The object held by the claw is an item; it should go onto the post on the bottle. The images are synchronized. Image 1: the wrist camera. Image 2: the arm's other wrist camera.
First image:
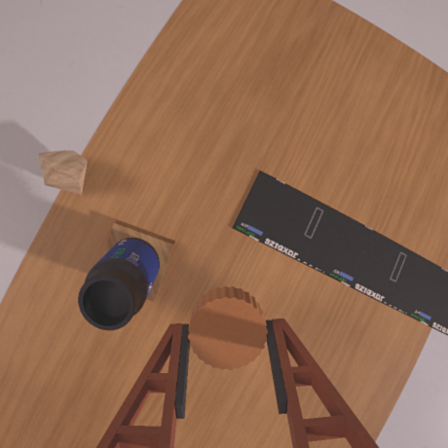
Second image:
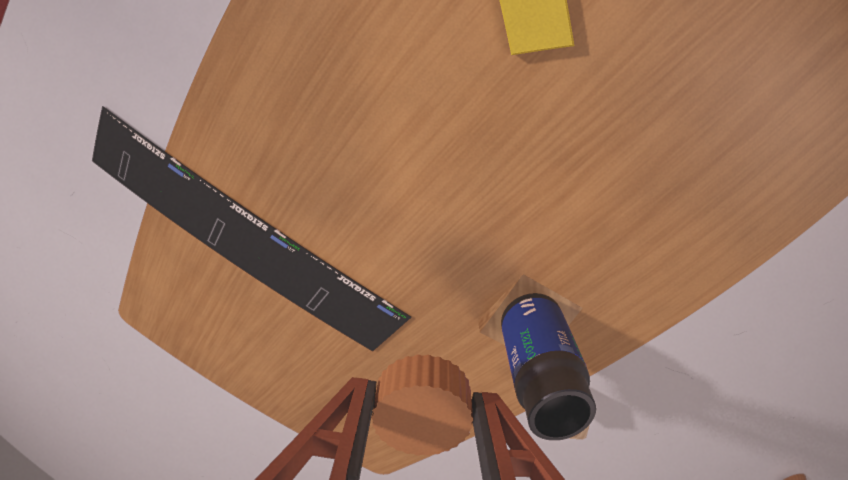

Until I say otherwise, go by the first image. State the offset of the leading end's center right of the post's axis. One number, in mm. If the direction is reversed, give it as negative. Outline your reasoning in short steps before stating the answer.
Leading end at (227, 321), post at (105, 303)
Gap along the axis ≈ 1.8 mm
Pushed straight on, it lands at (227, 319)
Its miss has a component of 121.1 px right
Scale that way ≈ 2.91 px/mm
Offset = 121.1 / 2.91 = 41.6 mm
=> +41.6

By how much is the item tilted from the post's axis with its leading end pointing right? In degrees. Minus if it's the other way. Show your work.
Leading end at (227, 321)
10 mm back along its center line: (227, 332)
If it were straight, that would be at (227, 332)
The difference has a component of 0.3 px left
At about 3.1 px/mm, that's 0.3 / 3.1 = 0.1 mm
Its tail end leans asin(0.1 / 10) = 1° that way, so its leading end points right
=> +1

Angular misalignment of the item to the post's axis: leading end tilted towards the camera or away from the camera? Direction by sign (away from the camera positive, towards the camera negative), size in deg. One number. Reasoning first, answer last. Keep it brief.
If it were straight, the item would be seen about 22° from end-on
It's seen about 21° from end-on
Its tail end leans 22 - 21 = 1° towards the camera, so its leading end points away from the camera
=> +1

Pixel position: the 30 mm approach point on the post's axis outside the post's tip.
(82, 338)

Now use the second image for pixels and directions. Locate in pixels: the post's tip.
(562, 417)

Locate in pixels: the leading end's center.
(423, 391)

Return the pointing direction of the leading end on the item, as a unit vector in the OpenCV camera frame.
[0.03, -0.39, 0.92]

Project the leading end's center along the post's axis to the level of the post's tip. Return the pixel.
(423, 387)

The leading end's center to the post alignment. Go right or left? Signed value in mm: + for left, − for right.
-37.3

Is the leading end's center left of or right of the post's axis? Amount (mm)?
37.3 mm left
